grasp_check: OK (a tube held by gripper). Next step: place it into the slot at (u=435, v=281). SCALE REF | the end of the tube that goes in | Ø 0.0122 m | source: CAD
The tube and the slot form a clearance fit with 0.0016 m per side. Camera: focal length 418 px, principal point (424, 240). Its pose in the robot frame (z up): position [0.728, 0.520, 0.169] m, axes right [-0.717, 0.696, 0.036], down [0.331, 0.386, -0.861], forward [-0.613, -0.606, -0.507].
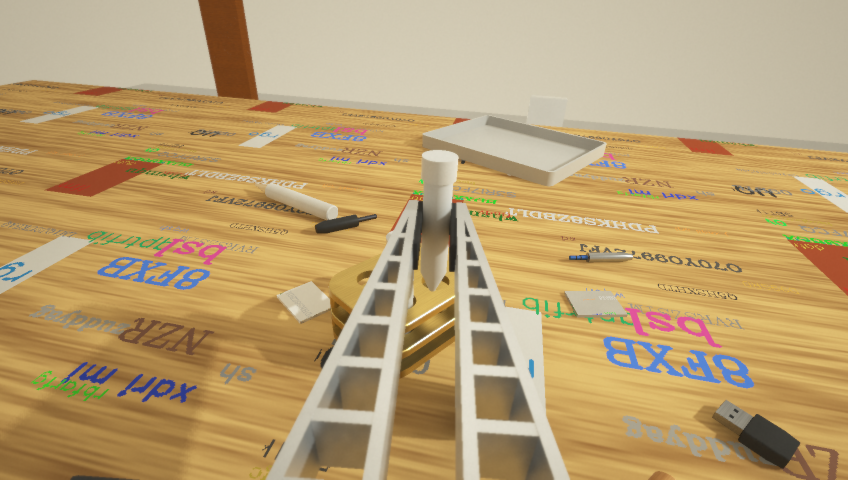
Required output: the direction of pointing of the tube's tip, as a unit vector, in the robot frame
[0.00, 0.00, -1.00]
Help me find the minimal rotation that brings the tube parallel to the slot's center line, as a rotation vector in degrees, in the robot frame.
[0, 0, 0]
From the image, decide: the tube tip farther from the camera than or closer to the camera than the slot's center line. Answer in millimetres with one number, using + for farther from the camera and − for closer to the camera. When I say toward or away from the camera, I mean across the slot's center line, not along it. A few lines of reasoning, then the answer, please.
Tip at (432, 289), slot at (435, 281)
Gap along the axis ≈ 12.2 mm
Pushed straight in, it lands at (431, 309)
Its miss has a component of 28.3 px closer to the camera
Scale that way ≈ 1.19 px/mm
Offset = 28.3 / 1.19 = 23.8 mm
Answer: -23.8
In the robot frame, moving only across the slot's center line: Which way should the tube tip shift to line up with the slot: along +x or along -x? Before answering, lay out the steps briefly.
Move right ≈ 1.4 mm, along [-0.68, 0.74, 0.00]
Move farther from the camera ≈ 23.9 mm, along [-0.74, -0.68, 0.00]
x: 1.4 × -0.68 + 23.9 × -0.74 = -18.6 mm
Answer: -x
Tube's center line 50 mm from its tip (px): (437, 194)
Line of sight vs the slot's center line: 54°
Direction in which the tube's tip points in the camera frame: [-0.04, 0.86, 0.50]
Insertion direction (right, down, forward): [-0.04, 0.86, 0.51]
